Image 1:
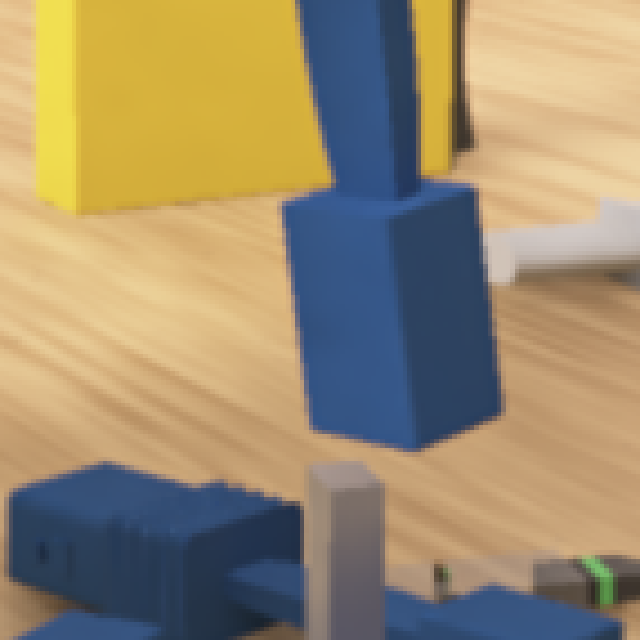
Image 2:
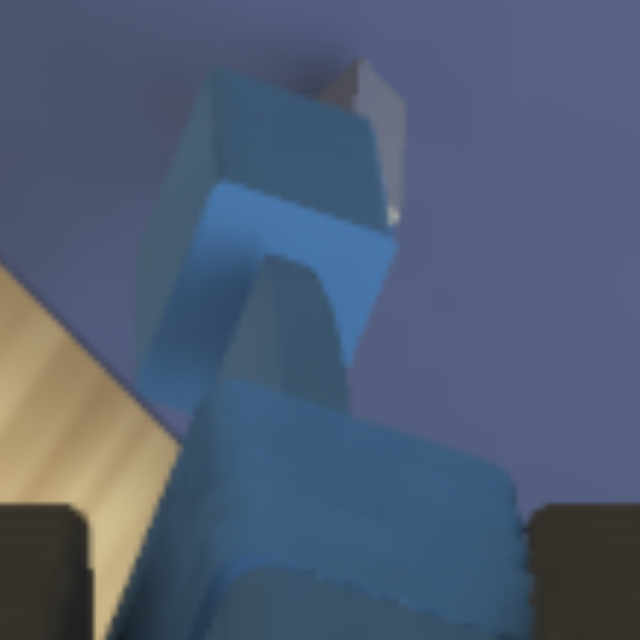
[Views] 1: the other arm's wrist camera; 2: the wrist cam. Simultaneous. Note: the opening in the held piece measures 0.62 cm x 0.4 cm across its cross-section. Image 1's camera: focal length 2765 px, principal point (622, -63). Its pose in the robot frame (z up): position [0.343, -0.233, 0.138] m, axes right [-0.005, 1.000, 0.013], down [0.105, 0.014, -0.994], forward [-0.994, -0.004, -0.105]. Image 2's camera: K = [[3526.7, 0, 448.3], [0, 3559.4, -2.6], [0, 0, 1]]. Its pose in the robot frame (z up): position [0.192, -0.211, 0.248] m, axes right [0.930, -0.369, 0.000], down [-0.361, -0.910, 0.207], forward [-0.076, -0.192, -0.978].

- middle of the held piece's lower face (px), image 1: (407, 423)
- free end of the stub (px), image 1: (345, 474)
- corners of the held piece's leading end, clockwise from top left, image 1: (306, 431), (400, 393), (509, 415), (414, 455)
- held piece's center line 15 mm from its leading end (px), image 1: (378, 200)
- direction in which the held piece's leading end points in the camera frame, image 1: [0.11, 0.98, 0.14]
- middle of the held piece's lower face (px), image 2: (254, 190)
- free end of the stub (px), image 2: (331, 229)
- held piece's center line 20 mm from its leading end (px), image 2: (268, 361)
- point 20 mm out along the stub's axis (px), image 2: (316, 357)
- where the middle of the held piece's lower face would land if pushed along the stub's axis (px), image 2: (257, 174)
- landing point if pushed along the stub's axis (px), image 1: (407, 465)

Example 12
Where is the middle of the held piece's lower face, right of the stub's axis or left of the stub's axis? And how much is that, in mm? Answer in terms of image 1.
4 mm right

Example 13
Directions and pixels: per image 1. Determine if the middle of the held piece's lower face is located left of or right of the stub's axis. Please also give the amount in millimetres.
4 mm right

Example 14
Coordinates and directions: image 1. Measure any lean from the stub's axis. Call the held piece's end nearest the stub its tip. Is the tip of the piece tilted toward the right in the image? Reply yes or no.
yes

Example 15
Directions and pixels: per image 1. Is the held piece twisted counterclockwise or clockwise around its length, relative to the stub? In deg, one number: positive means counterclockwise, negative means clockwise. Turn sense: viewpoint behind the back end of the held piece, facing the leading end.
25

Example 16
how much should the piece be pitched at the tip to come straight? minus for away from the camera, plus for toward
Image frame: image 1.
+2°

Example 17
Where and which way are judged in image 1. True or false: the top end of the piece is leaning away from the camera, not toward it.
False

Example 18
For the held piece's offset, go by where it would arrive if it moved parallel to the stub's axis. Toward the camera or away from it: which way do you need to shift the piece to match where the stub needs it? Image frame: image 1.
Toward

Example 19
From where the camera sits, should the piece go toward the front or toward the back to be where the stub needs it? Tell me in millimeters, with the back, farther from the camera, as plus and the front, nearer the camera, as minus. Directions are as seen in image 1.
-2 mm

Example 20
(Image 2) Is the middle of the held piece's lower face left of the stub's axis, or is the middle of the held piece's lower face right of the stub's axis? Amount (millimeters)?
4 mm left

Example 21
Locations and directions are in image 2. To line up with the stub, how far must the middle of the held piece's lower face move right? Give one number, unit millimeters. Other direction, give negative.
4
